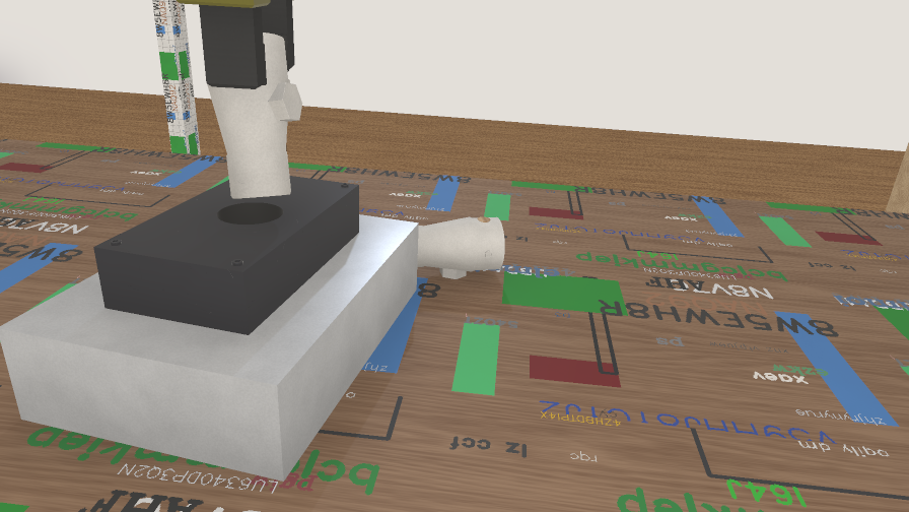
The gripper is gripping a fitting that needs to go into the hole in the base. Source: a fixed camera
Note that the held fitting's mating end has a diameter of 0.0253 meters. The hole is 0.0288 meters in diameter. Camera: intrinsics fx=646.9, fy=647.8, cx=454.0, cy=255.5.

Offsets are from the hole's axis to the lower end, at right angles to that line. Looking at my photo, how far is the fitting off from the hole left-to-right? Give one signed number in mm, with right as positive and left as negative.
+5.3 mm
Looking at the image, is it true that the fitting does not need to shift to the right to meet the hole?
Yes
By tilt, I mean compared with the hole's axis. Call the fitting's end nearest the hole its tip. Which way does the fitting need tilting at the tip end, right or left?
Left
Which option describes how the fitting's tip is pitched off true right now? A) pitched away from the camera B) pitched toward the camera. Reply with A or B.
B
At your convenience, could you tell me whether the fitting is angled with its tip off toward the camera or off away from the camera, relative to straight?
Toward
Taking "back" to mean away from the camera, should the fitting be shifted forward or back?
back
